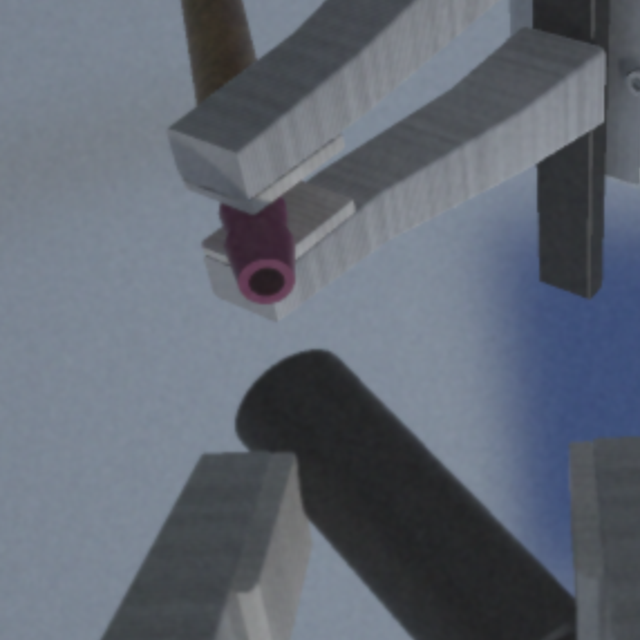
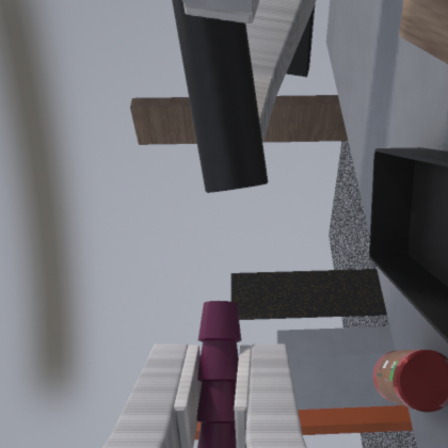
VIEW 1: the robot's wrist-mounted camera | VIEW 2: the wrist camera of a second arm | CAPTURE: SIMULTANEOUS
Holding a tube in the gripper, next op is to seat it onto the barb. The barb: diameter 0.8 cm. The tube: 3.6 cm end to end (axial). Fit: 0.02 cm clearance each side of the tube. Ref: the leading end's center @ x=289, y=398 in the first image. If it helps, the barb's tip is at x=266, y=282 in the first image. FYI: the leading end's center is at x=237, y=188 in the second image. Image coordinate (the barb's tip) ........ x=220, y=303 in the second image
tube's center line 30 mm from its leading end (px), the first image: x=491, y=616
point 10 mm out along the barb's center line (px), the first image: x=277, y=338
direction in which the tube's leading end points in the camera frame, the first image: [-0.67, -0.61, 0.43]
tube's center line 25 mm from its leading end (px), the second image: x=214, y=45
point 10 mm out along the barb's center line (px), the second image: x=221, y=251
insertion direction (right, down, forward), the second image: [0.00, 0.99, -0.15]
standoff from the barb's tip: 22 mm
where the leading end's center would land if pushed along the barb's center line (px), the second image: x=235, y=303
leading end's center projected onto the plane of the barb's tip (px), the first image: x=262, y=261

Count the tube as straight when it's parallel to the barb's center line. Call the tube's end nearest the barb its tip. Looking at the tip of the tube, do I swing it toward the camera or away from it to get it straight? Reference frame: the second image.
Toward

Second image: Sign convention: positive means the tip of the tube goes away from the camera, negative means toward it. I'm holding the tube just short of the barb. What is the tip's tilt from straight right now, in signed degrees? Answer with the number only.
24

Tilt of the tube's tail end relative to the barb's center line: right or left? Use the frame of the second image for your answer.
left

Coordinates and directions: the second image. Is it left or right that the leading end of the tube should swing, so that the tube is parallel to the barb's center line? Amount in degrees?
left, 10°

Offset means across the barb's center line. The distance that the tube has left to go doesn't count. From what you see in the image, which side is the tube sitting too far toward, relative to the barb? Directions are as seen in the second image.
The right

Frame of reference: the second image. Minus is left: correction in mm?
-3 mm
